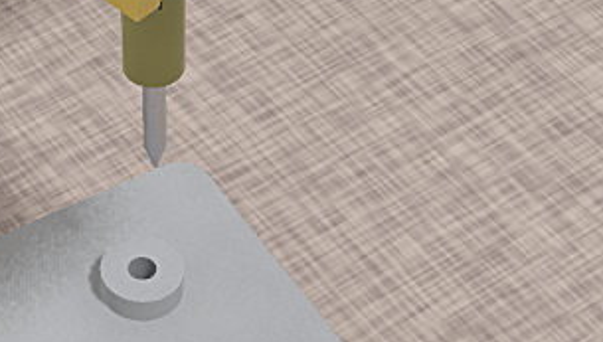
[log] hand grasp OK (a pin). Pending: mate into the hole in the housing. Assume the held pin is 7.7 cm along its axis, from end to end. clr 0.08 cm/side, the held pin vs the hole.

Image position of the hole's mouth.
(142, 268)

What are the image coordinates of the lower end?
(155, 166)

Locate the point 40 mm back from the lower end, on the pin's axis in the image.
(153, 17)

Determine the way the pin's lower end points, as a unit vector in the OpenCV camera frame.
[0.08, 0.66, 0.75]

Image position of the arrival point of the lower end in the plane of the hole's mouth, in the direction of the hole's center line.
(149, 269)

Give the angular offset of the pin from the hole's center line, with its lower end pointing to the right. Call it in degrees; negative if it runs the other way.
2.7

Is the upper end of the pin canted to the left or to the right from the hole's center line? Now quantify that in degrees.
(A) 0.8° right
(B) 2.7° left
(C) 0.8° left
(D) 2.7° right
B
